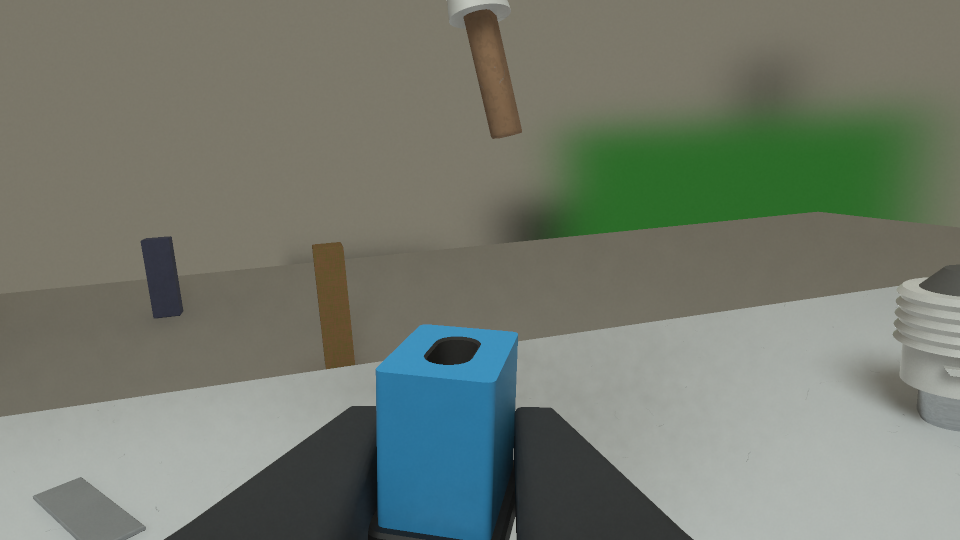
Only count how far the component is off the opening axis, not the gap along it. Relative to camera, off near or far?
Far
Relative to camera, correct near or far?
Near
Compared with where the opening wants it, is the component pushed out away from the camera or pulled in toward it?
Pushed out
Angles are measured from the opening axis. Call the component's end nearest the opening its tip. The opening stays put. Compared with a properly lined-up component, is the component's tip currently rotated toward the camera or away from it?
The tip is rotated 3° toward the camera.
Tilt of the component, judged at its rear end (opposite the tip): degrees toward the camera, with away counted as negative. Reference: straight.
-3°
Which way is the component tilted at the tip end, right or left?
Right
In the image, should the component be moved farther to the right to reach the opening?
No
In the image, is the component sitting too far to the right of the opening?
Yes
